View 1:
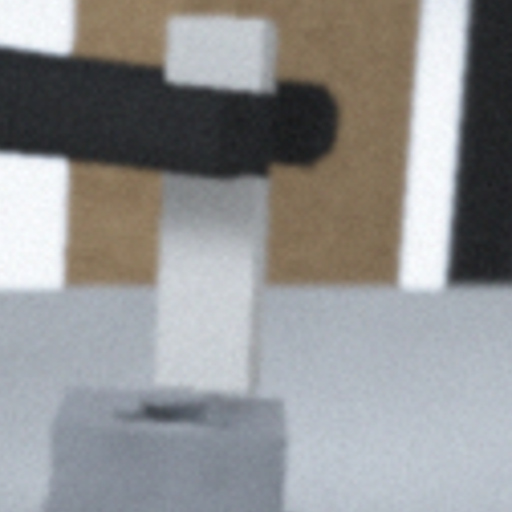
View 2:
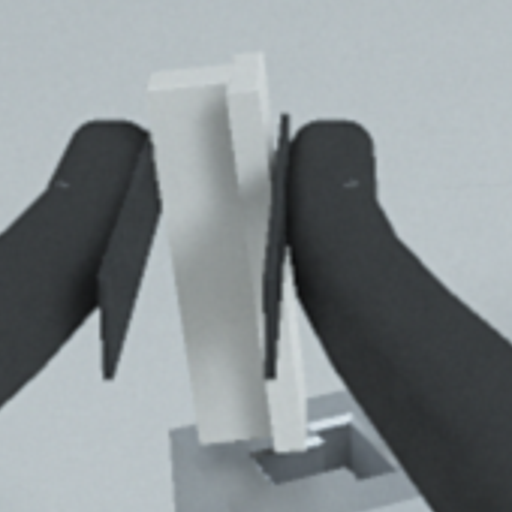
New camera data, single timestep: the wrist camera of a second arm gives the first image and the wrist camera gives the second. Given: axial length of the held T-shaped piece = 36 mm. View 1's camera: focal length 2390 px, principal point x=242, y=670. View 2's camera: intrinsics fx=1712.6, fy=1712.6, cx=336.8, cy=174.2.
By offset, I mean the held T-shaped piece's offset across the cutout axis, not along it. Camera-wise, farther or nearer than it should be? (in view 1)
Farther

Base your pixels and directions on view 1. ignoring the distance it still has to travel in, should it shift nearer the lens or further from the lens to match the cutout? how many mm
nearer the lens, 4.7 mm

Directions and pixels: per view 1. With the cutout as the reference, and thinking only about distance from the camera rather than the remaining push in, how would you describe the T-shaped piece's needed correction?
Closer to the camera

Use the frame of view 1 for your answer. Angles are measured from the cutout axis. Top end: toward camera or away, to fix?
toward

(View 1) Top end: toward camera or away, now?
away

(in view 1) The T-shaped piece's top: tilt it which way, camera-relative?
Toward the camera.

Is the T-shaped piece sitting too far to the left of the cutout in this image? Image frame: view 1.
No

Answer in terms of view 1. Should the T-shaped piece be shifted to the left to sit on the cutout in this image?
Yes
